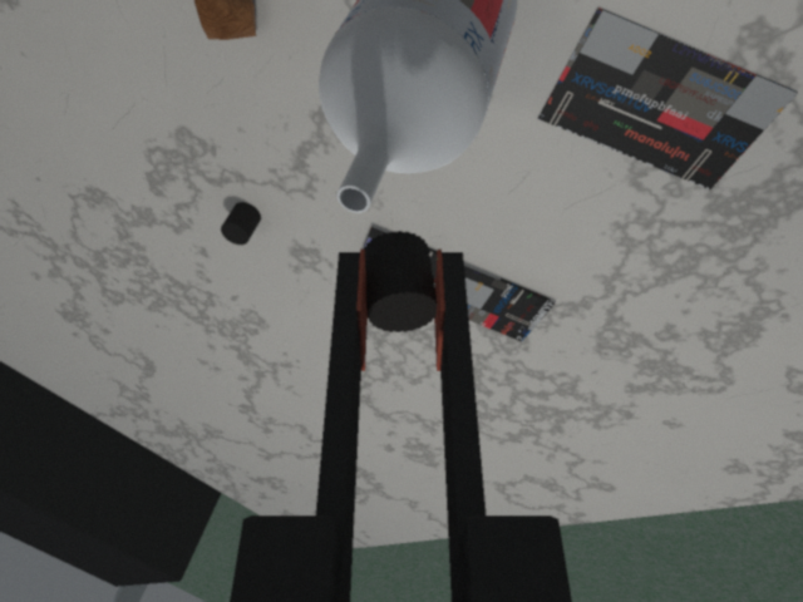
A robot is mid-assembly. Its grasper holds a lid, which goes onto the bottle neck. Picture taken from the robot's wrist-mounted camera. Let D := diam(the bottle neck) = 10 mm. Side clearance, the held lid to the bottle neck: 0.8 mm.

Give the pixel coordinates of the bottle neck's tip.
[353, 199]

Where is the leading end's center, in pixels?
[395, 253]

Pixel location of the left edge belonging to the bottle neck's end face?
[337, 192]

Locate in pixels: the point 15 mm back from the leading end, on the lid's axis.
[401, 300]

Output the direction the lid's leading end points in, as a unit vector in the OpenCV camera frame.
[-0.10, -0.82, 0.56]

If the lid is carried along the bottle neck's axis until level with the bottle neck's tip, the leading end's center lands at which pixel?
[413, 205]

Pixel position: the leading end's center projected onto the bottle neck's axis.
[332, 245]

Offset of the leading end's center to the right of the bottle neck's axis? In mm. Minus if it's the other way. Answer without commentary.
16.0

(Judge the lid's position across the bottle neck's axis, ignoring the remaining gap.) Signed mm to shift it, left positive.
16.0 mm

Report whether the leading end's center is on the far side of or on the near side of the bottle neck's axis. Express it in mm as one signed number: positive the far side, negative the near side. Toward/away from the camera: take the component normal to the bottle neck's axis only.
-7.0

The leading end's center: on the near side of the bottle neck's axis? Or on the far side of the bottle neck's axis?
near side

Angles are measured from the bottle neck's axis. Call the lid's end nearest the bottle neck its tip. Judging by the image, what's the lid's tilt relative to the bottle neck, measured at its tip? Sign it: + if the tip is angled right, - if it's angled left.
-21°

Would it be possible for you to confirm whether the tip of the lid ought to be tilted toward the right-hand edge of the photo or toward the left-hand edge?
It ought to be tilted toward the right-hand edge.
